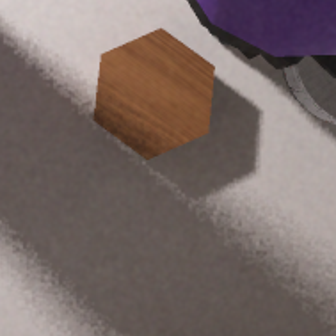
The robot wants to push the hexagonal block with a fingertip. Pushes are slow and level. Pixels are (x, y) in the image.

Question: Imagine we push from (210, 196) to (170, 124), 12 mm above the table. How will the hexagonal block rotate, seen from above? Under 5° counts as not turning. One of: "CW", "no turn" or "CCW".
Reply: no turn

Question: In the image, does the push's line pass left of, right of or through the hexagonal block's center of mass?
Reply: Through it

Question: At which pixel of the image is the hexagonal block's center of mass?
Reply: (154, 94)

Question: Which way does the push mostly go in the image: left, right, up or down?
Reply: up
